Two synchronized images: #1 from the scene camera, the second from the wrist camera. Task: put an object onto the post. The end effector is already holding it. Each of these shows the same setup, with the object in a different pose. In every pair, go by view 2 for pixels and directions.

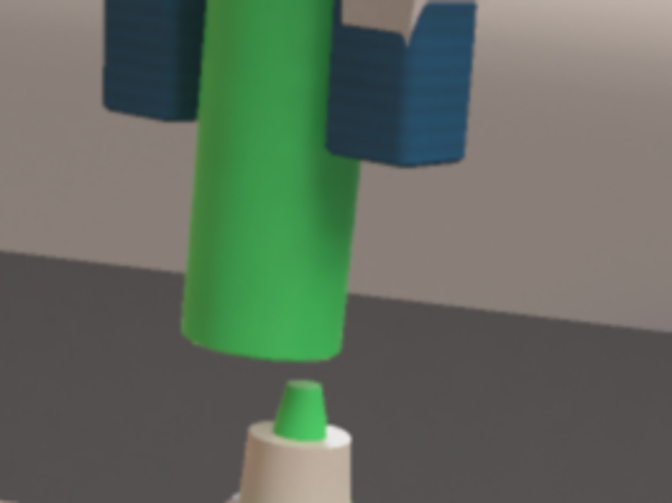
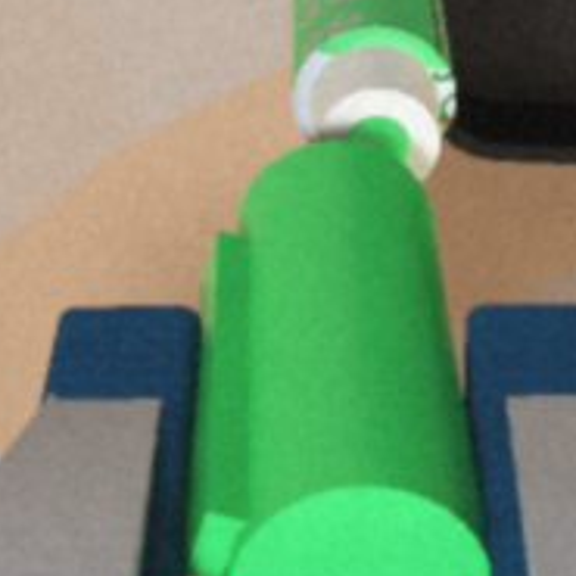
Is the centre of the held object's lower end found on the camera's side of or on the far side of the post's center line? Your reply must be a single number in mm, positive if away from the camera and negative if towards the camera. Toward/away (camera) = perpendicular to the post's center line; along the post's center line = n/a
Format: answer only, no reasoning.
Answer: 2.5
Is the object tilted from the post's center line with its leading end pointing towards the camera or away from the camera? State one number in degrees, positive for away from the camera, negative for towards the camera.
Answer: 1
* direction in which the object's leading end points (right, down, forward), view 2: [-0.06, -0.34, 0.94]
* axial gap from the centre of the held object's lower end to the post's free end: 3.6 mm

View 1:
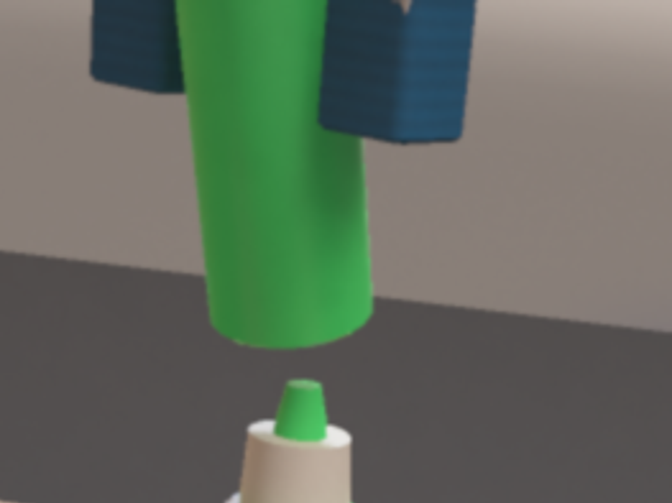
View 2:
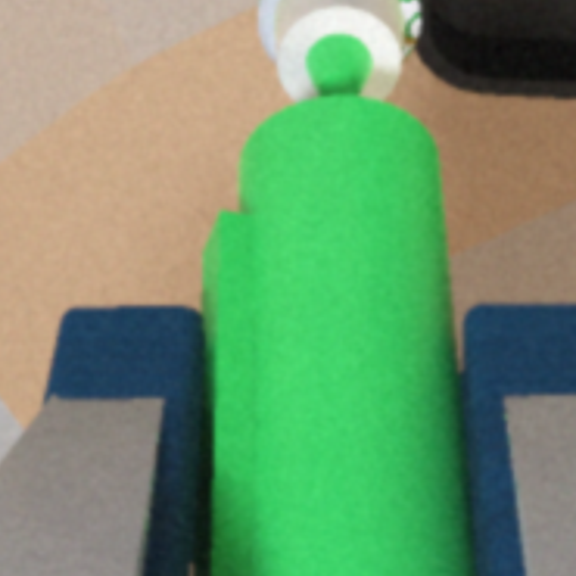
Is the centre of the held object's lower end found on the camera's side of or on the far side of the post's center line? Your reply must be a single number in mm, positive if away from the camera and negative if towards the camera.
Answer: 2.7
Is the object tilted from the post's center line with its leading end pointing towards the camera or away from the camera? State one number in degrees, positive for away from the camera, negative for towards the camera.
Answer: -15
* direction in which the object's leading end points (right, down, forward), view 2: [-0.05, -0.62, 0.79]
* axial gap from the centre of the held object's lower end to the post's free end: 7.1 mm

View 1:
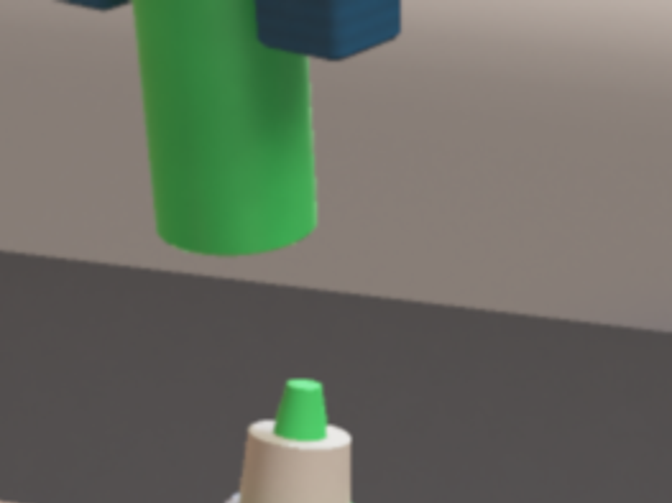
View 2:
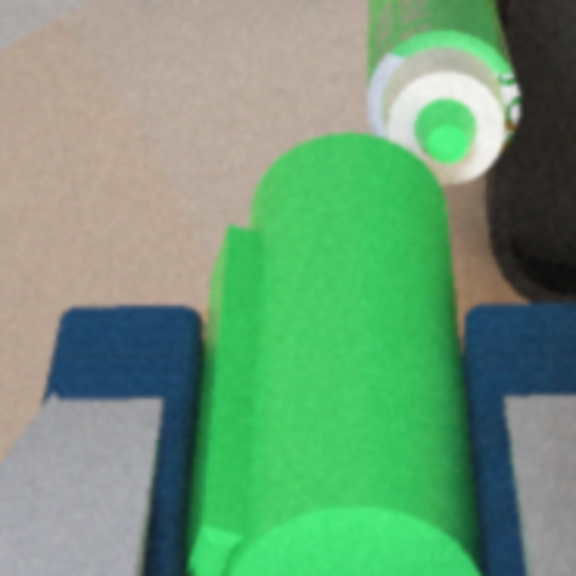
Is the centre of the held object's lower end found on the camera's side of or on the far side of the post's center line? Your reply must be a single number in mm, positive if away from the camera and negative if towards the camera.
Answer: 1.7
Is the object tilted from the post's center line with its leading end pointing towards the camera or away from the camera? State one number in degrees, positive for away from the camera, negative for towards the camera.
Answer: -14
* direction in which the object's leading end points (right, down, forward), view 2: [-0.03, -0.39, 0.92]
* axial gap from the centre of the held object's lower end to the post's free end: 13.7 mm
